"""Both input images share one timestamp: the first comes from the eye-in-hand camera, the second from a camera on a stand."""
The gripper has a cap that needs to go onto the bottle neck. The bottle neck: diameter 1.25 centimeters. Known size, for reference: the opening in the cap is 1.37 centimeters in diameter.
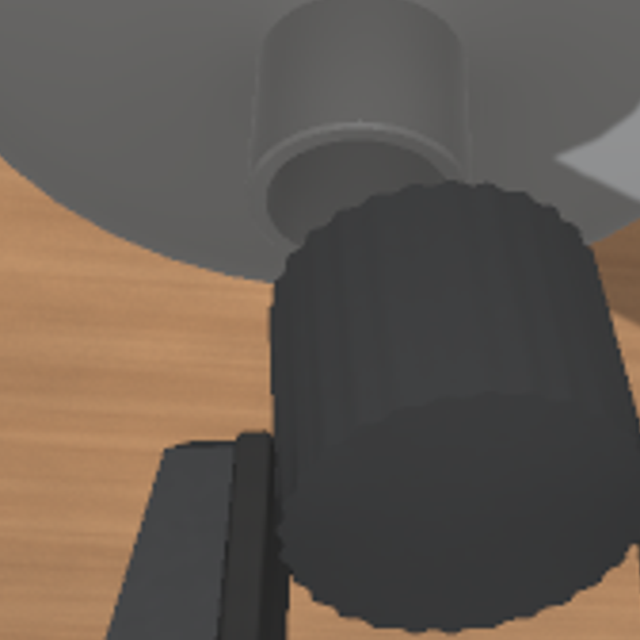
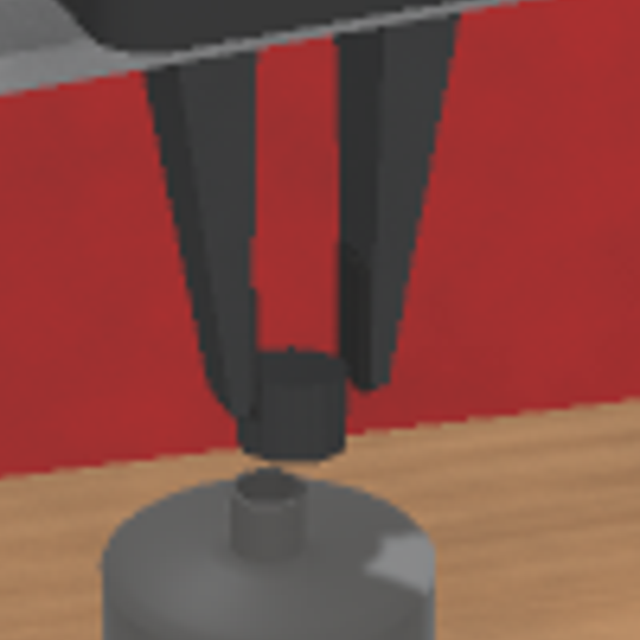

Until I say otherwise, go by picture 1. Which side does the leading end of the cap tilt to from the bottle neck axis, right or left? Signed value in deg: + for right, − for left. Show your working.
Leading end at [436, 306]
10 mm back along its center line: [460, 463]
If it were straight, that would be at [440, 480]
The difference has a component of 19.7 px right
At about 21.26 px/mm, that's 19.7 / 21.26 = 0.9 mm
Its rear end leans asin(0.9 / 10) = 5° that way, so its leading end points left
=> -5
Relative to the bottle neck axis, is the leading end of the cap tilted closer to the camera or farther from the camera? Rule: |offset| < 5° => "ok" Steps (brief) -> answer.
If it were straight, the cap would be seen about 54° from end-on
It's seen about 47° from end-on
Its rear end leans 54 - 47 = 7° closer to the camera, so its leading end points farther from the camera
=> Farther
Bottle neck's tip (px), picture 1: [359, 203]
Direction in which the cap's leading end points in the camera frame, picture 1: [-0.14, -0.59, 0.80]
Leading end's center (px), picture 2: [291, 444]
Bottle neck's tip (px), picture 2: [267, 487]
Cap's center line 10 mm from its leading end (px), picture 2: [293, 385]
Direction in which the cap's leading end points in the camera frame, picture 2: [-0.05, 0.93, 0.36]
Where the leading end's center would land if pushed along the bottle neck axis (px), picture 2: [291, 481]
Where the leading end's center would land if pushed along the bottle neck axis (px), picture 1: [434, 201]
